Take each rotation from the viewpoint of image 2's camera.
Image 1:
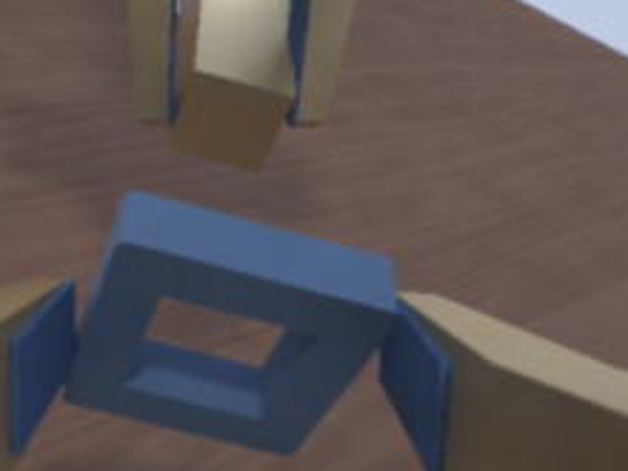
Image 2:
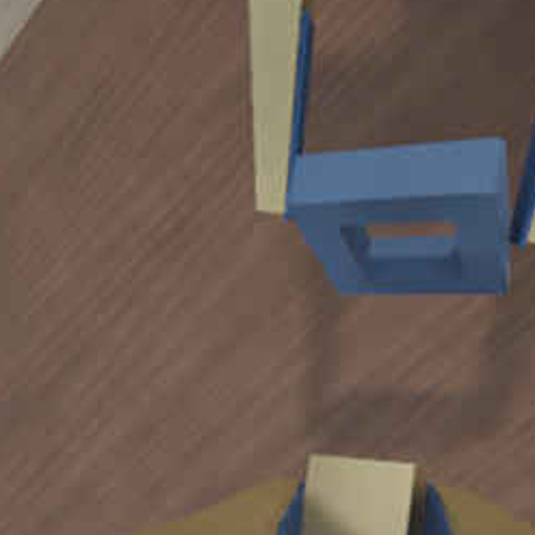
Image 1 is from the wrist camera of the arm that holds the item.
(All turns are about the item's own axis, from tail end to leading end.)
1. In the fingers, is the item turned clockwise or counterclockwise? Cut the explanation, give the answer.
Counterclockwise

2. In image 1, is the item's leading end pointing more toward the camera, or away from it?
Away
